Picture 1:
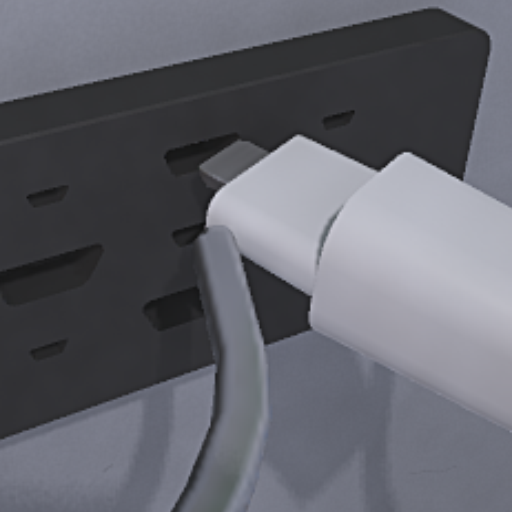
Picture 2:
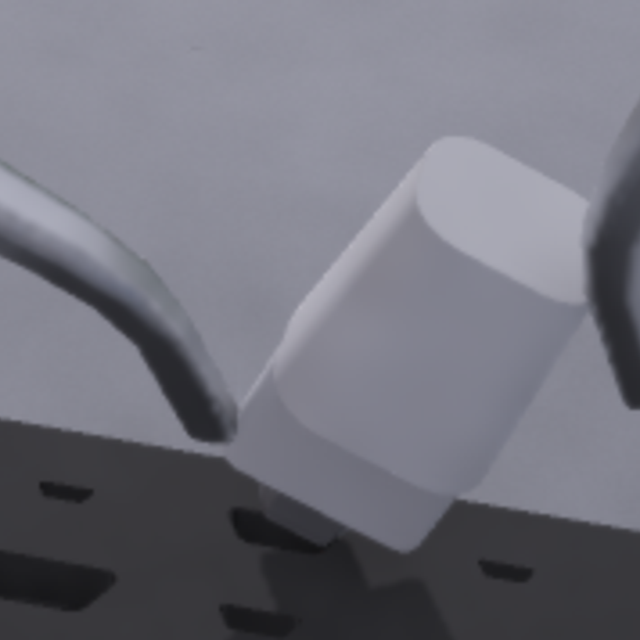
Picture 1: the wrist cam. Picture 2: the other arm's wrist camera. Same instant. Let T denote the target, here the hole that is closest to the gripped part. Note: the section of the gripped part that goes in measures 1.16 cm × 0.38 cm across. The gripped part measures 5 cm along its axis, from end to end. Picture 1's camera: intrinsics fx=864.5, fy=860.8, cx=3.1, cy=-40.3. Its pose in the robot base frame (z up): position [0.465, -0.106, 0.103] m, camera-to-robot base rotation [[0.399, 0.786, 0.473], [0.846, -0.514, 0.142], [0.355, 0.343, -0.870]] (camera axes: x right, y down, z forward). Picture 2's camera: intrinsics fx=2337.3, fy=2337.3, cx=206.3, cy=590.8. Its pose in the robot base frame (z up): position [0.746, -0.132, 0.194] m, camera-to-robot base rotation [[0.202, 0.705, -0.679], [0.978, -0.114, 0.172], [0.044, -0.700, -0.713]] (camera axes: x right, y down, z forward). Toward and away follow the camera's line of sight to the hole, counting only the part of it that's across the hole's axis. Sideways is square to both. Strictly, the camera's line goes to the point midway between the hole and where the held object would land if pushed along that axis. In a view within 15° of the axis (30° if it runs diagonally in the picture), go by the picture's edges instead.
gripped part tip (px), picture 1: [217, 161]
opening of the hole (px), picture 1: [202, 156]
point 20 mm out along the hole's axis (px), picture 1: [285, 237]
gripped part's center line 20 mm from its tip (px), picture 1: [342, 228]
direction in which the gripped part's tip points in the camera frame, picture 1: [-0.67, -0.29, 0.68]
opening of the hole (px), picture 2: [283, 531]
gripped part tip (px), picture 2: [297, 521]
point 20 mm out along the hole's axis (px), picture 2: [295, 398]
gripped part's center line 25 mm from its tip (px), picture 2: [397, 382]
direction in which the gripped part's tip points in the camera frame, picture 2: [-0.39, 0.56, 0.73]
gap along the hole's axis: 2.0 mm
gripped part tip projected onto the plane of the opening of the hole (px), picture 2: [295, 534]
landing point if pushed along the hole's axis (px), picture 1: [210, 154]
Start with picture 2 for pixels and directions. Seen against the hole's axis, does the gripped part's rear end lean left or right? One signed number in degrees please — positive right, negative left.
21
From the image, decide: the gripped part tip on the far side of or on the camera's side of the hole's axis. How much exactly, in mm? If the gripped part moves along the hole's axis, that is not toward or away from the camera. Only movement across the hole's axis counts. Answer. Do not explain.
0.3 mm to the camera's side
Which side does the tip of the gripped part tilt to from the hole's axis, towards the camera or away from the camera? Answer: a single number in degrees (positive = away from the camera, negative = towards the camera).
5
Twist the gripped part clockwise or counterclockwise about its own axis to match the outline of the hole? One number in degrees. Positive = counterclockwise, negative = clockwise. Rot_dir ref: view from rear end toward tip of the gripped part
2
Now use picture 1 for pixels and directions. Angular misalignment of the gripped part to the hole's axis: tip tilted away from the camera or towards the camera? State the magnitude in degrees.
16° towards
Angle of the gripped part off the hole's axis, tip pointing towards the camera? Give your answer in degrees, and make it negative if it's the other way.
16
